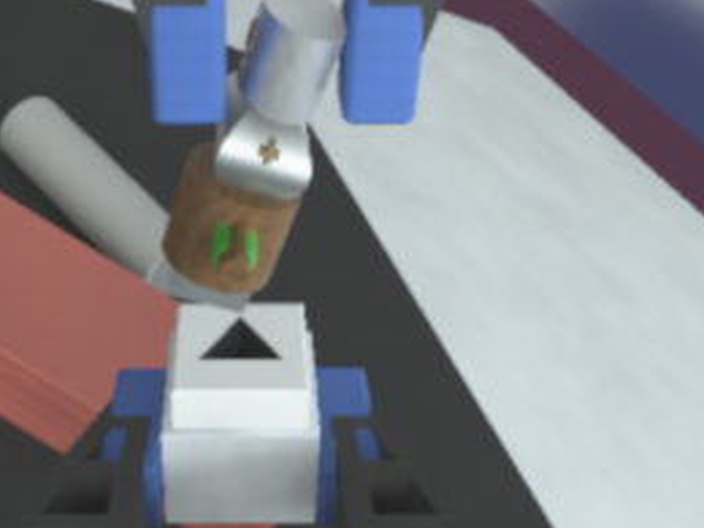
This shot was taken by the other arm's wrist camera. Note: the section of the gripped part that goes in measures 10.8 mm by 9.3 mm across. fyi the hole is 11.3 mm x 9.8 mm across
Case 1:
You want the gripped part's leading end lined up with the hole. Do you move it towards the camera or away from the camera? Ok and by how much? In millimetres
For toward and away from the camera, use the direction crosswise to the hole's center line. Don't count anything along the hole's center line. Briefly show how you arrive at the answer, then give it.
Tip at [203, 290], hole at [240, 344]
Gap along the axis ≈ 10.5 mm
Pushed straight in, it lands at [205, 353]
Its miss has a component of 8.0 px towards the camera
Scale that way ≈ 4.45 px/mm
Offset = 8.0 / 4.45 = 1.8 mm
Final answer: 1.8 mm away

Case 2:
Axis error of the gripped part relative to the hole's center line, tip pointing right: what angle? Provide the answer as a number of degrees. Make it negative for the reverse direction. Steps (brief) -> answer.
Tip at [203, 290]
30 mm back along its center line: [278, 86]
If it were straight, that would be at [198, 75]
The difference has a component of 80.4 px right
At about 8.73 px/mm, that's 80.4 / 8.73 = 9.2 mm
Its rear end leans asin(9.2 / 30) = 18° that way, so its tip points left
Final answer: -18

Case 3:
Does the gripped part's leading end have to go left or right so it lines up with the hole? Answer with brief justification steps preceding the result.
Tip at [203, 290], hole at [240, 344]
Gap along the axis ≈ 10.5 mm
Pushed straight in, it lands at [205, 353]
Its miss has a component of 35.1 px left
Scale that way ≈ 7.18 px/mm
Offset = 35.1 / 7.18 = 4.9 mm
Final answer: right

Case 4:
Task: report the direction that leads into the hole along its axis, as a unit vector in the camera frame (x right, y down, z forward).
[0.00, 0.79, 0.61]

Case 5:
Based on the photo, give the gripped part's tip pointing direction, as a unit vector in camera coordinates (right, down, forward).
[-0.31, 0.76, 0.58]
